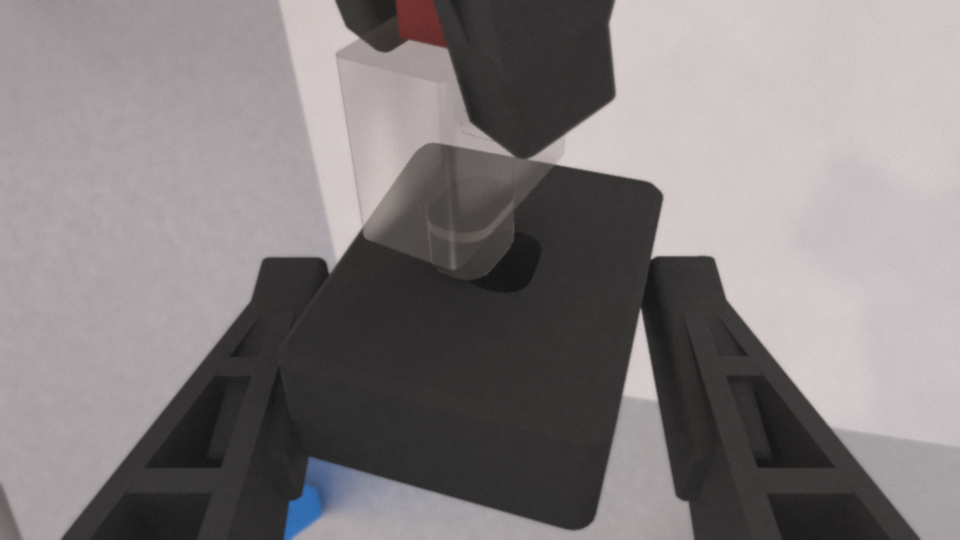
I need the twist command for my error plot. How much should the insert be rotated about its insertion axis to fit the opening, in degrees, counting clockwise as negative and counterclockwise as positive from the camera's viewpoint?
13°

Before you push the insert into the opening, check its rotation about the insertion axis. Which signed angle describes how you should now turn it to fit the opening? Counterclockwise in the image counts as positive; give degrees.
+13°

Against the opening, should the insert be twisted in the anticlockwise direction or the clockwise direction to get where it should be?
anticlockwise

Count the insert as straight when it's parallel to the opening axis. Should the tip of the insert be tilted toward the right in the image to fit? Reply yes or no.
no

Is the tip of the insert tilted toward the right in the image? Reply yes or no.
yes

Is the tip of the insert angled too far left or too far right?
Too far right

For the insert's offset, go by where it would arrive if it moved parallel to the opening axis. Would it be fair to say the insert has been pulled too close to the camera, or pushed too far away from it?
pushed

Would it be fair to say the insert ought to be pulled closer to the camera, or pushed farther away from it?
pulled

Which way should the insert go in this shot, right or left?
It should go right.

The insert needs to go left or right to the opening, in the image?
Right
